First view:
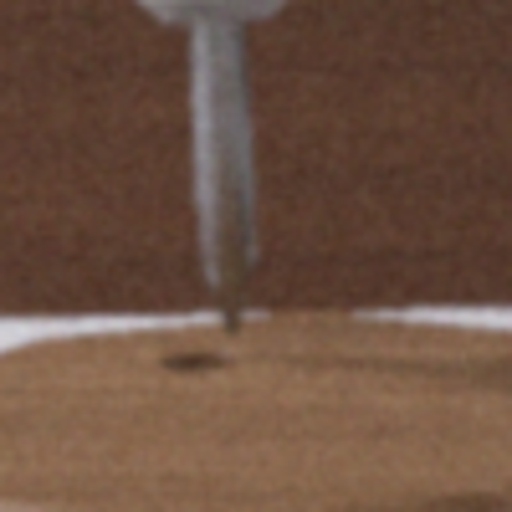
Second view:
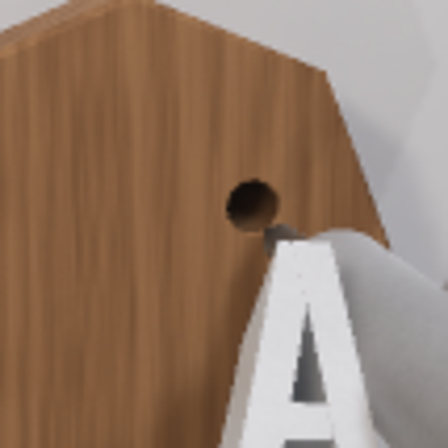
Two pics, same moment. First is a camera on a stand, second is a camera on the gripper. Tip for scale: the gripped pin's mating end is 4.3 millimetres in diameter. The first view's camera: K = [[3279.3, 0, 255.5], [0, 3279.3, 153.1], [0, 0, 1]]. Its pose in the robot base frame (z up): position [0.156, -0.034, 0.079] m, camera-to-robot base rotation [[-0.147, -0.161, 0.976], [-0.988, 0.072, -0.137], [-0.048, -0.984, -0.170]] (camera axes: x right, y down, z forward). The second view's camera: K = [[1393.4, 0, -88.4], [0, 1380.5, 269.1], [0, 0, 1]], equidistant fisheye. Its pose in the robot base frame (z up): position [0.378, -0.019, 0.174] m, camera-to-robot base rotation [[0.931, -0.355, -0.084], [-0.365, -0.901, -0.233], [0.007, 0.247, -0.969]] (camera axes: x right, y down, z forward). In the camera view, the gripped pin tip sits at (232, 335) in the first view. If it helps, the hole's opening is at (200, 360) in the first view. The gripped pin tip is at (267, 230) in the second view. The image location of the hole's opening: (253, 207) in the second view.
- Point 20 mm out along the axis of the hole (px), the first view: (187, 107)
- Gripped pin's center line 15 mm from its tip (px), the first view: (223, 147)
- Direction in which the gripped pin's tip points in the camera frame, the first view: [0.05, 0.98, 0.17]
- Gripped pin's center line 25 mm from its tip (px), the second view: (330, 286)
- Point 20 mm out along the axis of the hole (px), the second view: (300, 247)
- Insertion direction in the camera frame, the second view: [-0.01, -0.25, 0.97]
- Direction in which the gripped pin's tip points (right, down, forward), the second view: [-0.01, -0.25, 0.97]
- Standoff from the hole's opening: 2 mm
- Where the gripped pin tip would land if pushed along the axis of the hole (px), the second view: (263, 227)
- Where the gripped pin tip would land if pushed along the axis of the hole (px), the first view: (233, 356)
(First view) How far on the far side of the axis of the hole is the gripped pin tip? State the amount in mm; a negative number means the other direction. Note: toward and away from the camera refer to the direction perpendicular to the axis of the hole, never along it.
+1
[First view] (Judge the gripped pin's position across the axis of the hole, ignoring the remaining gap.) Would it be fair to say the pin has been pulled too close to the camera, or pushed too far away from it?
pushed
